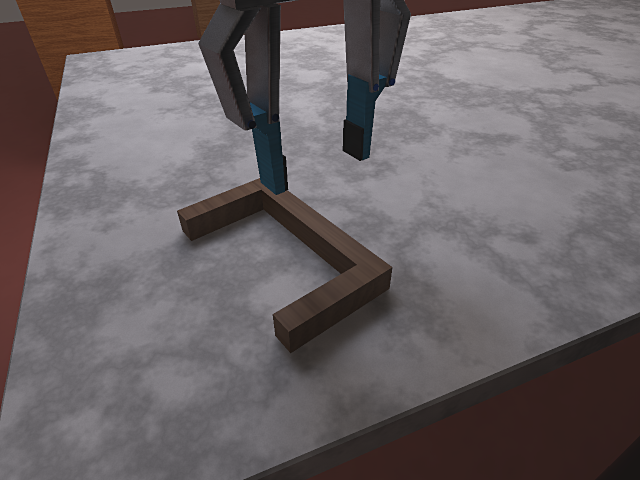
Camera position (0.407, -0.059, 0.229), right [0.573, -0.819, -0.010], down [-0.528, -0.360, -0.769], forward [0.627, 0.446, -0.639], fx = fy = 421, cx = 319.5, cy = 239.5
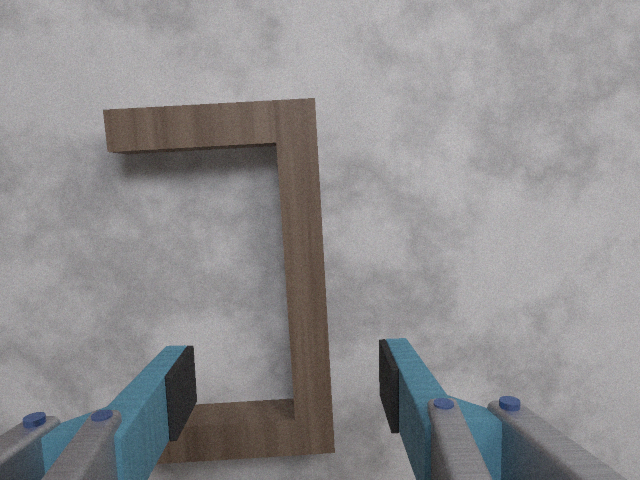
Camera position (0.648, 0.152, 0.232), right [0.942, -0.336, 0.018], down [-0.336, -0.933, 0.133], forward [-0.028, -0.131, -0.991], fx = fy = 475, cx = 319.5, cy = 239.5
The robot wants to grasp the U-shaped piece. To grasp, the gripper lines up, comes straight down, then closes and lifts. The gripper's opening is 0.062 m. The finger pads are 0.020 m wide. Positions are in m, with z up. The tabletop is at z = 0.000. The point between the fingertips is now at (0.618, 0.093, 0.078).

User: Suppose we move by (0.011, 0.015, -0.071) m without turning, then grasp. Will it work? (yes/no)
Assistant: yes
